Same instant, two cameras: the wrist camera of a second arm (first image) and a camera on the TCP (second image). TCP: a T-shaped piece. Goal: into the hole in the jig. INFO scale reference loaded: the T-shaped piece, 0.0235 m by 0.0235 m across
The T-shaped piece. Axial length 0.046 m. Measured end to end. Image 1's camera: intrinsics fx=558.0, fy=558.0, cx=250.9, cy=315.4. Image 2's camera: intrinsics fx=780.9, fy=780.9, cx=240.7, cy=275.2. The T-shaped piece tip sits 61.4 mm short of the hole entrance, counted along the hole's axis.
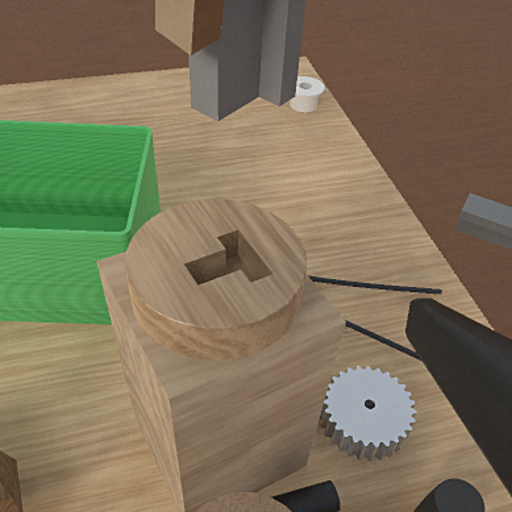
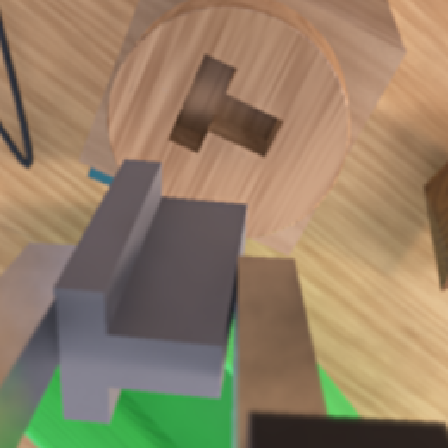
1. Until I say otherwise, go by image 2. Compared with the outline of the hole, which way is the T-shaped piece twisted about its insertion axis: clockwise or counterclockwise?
It's twisted counterclockwise.

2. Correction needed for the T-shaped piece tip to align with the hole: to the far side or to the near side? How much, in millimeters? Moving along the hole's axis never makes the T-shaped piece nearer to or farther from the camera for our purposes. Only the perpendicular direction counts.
Far side, 0.5 mm

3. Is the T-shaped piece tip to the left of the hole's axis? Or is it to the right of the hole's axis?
Left

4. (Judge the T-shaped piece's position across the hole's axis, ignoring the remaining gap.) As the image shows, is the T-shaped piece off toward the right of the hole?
No

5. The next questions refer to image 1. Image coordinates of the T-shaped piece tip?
(234, 97)

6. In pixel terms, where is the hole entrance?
(223, 262)

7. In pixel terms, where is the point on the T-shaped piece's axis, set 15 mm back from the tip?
(235, 40)

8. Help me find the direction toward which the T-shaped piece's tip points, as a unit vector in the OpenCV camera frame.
[-0.04, 0.63, 0.77]

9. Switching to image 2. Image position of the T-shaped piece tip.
(185, 220)

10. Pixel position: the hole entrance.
(230, 119)

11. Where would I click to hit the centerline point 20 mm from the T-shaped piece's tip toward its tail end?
(168, 273)

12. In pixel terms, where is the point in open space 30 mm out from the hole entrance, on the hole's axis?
(217, 163)

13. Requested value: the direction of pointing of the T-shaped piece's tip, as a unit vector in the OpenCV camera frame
[0.08, -0.51, 0.85]

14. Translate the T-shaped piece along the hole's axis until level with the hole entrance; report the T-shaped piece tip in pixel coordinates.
(220, 113)

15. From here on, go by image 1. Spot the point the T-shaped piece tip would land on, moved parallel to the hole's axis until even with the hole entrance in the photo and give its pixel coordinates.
(231, 260)

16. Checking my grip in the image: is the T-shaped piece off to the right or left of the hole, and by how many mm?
Right, 2.6 mm

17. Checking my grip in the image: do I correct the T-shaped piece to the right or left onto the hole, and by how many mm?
Left, 2.6 mm
